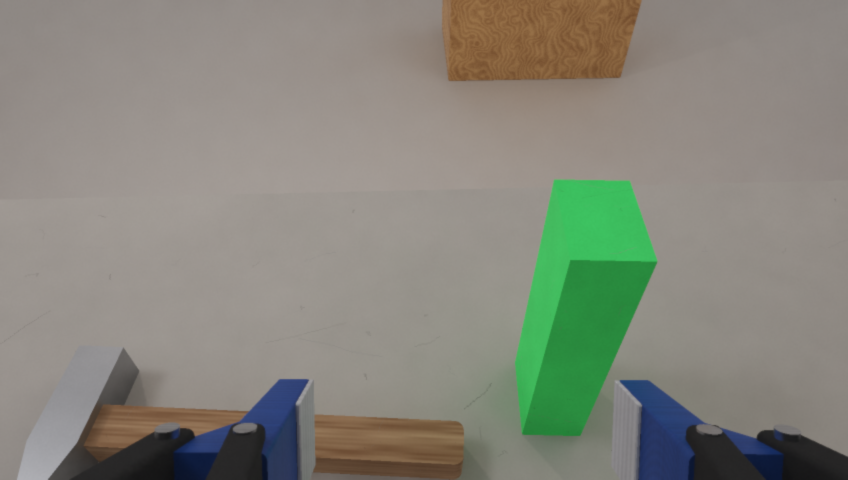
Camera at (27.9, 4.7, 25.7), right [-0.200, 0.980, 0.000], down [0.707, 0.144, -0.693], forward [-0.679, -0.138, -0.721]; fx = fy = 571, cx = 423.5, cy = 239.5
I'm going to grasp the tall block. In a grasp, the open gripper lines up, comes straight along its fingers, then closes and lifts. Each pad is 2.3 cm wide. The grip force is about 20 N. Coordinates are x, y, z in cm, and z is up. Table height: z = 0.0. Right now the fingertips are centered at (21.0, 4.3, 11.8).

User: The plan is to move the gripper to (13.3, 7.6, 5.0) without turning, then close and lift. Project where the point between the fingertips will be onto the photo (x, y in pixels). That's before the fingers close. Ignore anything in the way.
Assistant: (558, 342)

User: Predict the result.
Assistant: It's held firmly, and lifts cleanly.
